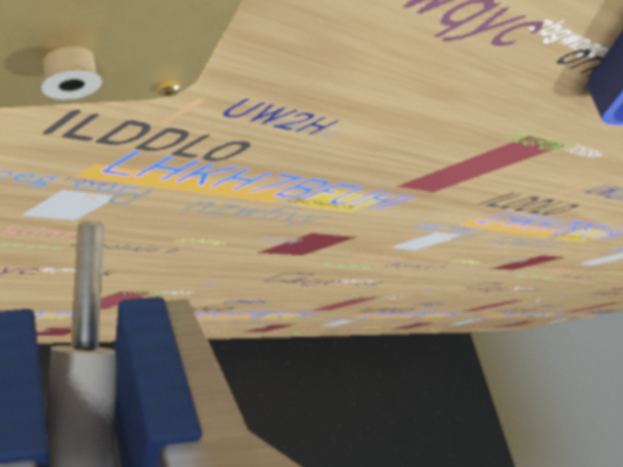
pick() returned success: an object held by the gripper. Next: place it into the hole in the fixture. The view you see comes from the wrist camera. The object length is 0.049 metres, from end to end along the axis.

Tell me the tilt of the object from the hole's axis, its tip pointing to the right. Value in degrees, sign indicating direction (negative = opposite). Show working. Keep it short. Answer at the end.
Tip at [91, 220]
30 mm back along its center line: [79, 441]
If it were straight, that would be at [120, 445]
The difference has a component of 40.6 px to the left
At about 7.55 px/mm, that's 40.6 / 7.55 = 5.4 mm
Its back end leans asin(5.4 / 30) = 10° that way, so its tip points to the right
=> +10
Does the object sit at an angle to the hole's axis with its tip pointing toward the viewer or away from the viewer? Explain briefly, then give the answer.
If it were straight, the object would be seen about 74° from end-on
It's seen about 86° from end-on
Its back end leans 86 - 74 = 12° away from the viewer, so its tip points toward the viewer
=> Toward
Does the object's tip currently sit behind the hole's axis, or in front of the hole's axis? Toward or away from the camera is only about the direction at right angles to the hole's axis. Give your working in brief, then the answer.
Tip at [91, 220], hole at [71, 85]
Gap along the axis ≈ 22.0 mm
Pushed straight in, it lands at [73, 87]
Its miss has a component of 2.4 px away from the viewer
Scale that way ≈ 2.91 px/mm
Offset = 2.4 / 2.91 = 0.8 mm
=> Behind
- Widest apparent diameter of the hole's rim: 28 px
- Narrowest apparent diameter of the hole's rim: 13 px
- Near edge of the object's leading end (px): [90, 220]
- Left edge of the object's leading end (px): [81, 220]
